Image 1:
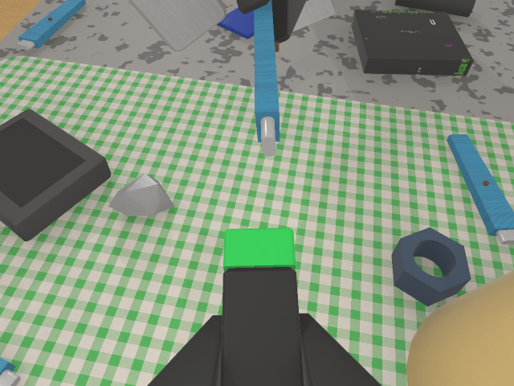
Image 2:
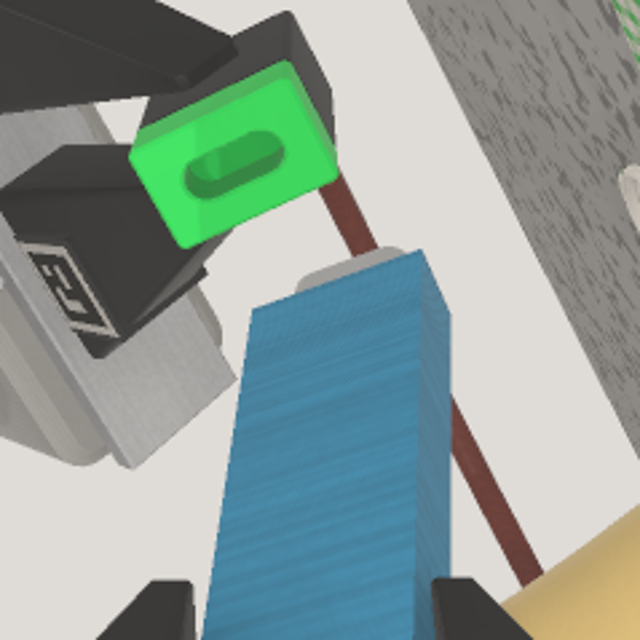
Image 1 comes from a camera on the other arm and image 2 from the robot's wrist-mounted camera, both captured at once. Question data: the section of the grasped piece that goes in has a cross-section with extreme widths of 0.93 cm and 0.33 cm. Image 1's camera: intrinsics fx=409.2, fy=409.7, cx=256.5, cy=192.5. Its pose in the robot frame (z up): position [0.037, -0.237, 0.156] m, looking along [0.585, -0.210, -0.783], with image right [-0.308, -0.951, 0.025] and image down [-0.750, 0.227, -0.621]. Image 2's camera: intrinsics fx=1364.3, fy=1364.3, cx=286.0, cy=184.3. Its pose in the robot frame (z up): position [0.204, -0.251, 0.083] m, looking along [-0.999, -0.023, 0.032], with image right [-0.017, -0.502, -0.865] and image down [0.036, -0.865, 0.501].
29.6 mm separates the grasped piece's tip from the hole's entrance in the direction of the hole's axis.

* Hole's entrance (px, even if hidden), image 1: (259, 247)
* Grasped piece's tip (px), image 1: (268, 147)
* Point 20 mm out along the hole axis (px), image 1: (257, 156)
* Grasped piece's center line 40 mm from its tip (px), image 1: (264, 24)
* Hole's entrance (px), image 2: (233, 167)
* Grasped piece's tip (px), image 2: (353, 277)
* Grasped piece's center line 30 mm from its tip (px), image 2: (335, 522)
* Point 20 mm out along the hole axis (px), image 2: (222, 251)
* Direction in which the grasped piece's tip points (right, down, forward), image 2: [0.08, -0.39, 0.92]
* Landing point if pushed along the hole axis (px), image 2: (342, 146)
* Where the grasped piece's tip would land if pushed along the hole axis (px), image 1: (273, 265)

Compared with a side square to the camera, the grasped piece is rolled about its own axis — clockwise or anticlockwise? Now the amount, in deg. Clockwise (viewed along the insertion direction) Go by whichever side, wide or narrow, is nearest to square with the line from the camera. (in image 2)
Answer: Anticlockwise, 27°

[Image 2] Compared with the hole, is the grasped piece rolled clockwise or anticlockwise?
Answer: Clockwise

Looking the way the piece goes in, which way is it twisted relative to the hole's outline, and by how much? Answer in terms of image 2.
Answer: Clockwise, 3°

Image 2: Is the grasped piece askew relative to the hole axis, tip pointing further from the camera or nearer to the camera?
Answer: Nearer

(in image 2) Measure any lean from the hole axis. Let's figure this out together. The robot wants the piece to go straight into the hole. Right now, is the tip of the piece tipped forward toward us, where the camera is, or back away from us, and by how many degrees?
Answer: Forward toward us, 2 degrees.

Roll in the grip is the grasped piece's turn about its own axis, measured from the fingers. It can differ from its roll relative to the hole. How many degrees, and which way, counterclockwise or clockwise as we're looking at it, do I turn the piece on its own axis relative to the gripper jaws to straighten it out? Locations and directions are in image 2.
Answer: 23 degrees clockwise

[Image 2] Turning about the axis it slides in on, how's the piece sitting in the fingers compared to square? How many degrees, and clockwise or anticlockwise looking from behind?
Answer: 23 degrees anticlockwise

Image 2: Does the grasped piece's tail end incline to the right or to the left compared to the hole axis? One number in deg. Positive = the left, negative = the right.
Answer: 4

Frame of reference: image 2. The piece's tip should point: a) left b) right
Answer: a

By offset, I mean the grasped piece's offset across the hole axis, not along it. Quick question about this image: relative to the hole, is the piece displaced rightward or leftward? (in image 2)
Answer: It's displaced rightward.

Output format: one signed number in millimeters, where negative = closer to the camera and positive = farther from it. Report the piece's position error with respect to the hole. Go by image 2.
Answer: -2.3

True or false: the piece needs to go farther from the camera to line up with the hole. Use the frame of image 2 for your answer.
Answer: True

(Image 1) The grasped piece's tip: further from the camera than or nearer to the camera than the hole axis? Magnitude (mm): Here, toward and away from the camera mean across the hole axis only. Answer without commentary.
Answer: Further, 10.3 mm

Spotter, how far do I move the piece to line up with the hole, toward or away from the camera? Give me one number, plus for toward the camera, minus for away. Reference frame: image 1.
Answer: +10.3 mm

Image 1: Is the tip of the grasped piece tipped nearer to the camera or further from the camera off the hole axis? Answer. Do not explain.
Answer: Further

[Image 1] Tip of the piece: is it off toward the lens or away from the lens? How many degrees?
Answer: Away from the lens, 4°
